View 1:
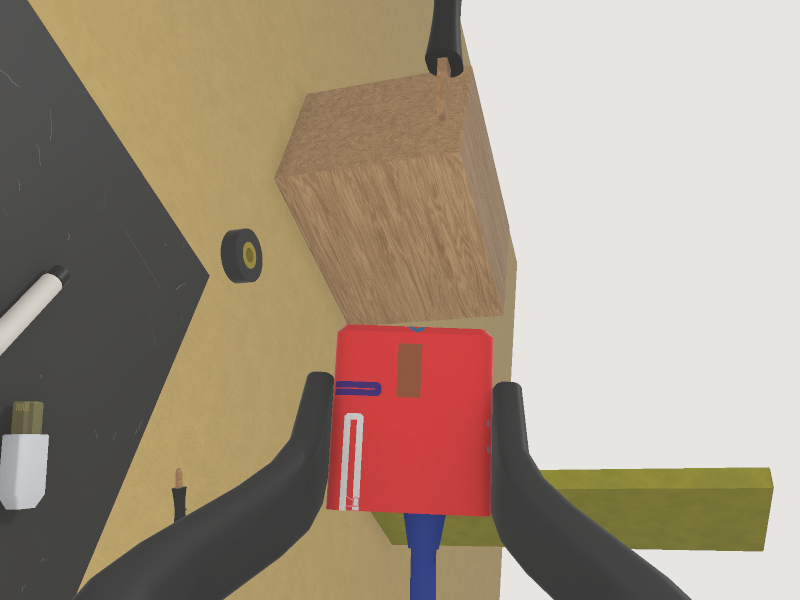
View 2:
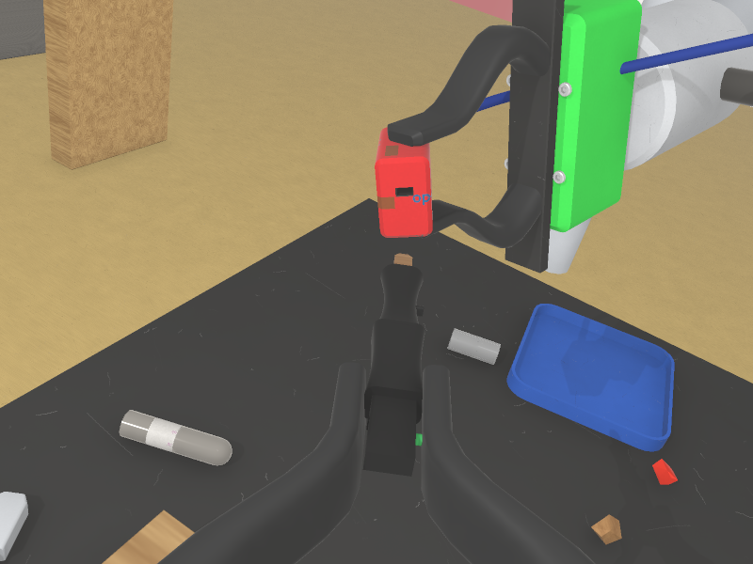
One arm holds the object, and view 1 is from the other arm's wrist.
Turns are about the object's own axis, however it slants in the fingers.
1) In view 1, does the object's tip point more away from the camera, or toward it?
toward
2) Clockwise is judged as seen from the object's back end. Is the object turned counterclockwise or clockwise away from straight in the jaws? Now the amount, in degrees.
7° clockwise
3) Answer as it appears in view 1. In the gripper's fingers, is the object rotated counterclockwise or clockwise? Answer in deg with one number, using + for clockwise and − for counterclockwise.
-7
